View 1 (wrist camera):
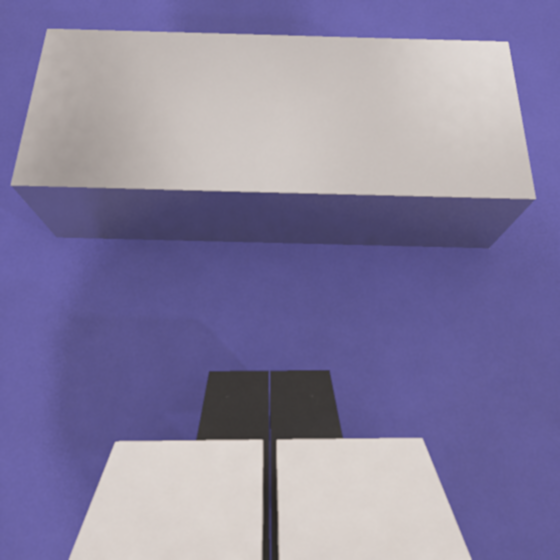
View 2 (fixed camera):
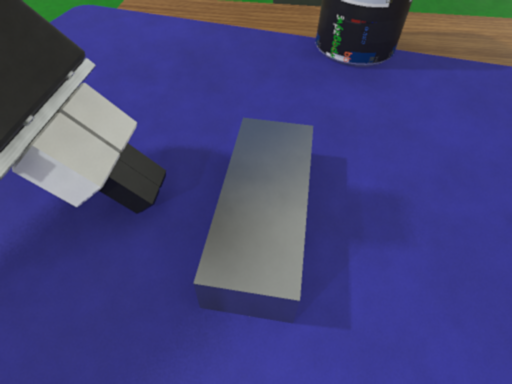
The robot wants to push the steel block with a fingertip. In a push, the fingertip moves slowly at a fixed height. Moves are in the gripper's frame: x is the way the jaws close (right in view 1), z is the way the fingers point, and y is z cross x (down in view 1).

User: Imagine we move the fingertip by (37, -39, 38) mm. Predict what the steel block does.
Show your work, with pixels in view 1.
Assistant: The push goes from (269, 395) to (416, 174).
In view 1, it goes mostly up.
The center of mass is at (276, 142). Projected to the push's height, it's at (275, 151).
The push's line passes right of the center of mass.
Pushing up, right of the center of mass, turns it counterclockwise.
Answer: It slides, and turns counterclockwise by about 20° (seen from above).

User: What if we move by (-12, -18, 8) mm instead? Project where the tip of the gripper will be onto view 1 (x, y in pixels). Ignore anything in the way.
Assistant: (214, 302)

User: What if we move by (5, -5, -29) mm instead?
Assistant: (304, 477)

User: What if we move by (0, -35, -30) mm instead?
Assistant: (269, 314)
